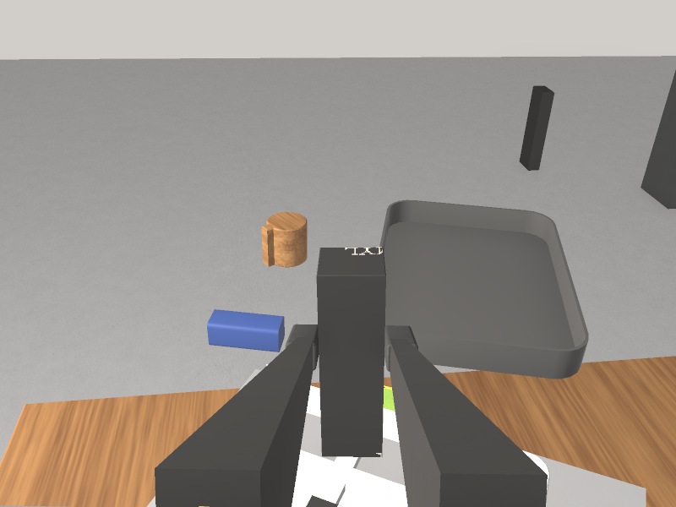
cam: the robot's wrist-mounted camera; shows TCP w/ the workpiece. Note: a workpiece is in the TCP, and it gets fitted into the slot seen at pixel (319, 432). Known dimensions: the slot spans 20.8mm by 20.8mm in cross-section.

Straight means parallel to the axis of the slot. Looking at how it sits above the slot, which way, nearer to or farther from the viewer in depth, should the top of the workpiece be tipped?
Toward the viewer
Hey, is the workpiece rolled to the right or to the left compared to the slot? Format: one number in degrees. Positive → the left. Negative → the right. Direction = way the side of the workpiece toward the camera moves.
-21
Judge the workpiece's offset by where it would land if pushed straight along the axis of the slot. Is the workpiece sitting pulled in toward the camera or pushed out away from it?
Pulled in toward the camera, 10.7 mm.
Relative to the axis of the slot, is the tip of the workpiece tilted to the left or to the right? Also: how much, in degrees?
2° right
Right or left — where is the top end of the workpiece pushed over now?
It is pushed over to the left.
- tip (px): (352, 436)
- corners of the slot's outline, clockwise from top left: (305, 405), (355, 421), (334, 461), (281, 443)
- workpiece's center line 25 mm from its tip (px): (351, 377)
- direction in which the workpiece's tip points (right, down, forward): [0.01, 0.91, 0.42]
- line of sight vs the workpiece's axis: 49°
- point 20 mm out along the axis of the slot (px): (319, 391)
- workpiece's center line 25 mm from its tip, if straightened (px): (354, 382)
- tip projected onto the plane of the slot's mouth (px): (351, 455)
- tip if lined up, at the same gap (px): (319, 413)
